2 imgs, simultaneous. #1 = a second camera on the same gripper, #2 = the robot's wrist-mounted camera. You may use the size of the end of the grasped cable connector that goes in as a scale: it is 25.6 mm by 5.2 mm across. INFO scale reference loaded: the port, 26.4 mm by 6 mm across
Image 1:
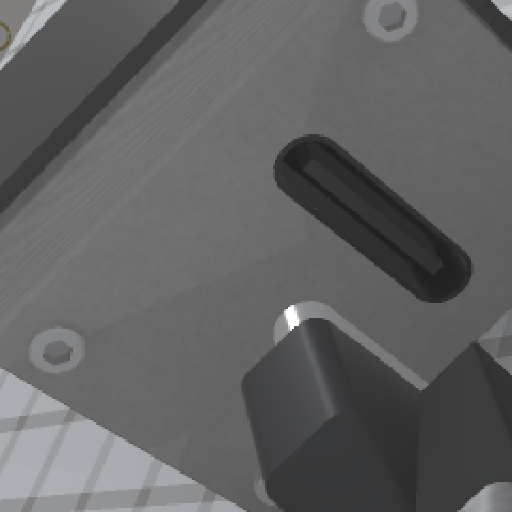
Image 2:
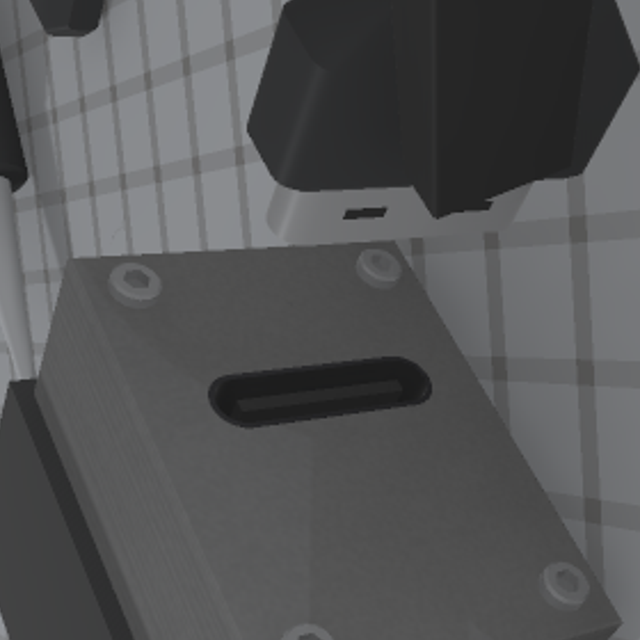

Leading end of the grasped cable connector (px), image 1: (391, 392)
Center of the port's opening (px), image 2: (325, 390)
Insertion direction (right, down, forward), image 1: [-0.31, -0.46, 0.83]
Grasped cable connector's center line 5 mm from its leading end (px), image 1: (406, 428)
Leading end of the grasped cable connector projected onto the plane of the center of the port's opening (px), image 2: (296, 424)
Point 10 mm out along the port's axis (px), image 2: (355, 329)
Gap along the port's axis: 29.7 mm
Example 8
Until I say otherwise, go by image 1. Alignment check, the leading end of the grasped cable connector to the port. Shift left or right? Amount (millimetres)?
5.7 mm right
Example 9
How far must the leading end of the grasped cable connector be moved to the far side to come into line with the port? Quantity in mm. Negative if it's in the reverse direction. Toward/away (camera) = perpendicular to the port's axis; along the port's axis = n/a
+3.5
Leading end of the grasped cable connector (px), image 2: (394, 219)
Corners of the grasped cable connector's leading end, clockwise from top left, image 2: (258, 206), (493, 193), (518, 231), (281, 249)
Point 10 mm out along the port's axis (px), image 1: (403, 272)
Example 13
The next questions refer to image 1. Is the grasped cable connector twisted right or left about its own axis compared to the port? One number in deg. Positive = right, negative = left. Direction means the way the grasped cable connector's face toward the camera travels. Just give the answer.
+0.6
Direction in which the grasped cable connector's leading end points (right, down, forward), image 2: [-0.36, 0.59, 0.72]
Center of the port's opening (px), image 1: (377, 223)
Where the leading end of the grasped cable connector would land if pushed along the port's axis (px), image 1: (315, 221)
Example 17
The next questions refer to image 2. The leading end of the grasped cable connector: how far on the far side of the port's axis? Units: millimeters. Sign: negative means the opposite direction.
-6.6
